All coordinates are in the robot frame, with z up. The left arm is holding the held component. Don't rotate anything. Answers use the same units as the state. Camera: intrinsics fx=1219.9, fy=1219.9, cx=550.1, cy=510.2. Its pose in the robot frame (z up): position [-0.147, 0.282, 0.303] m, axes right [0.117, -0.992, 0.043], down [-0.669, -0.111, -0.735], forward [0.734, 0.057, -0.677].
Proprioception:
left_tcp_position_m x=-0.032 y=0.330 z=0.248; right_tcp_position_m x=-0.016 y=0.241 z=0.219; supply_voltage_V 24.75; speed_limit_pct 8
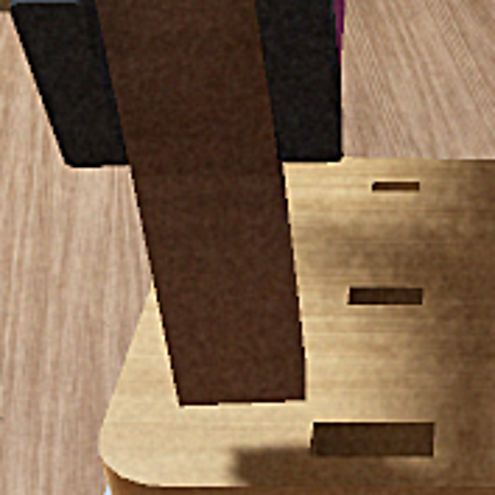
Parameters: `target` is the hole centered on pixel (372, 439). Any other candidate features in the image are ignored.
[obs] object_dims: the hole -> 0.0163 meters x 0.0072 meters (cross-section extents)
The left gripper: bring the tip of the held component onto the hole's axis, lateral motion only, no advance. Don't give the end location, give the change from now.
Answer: x=0.002 y=-0.016 z=0.000
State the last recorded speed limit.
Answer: 8%
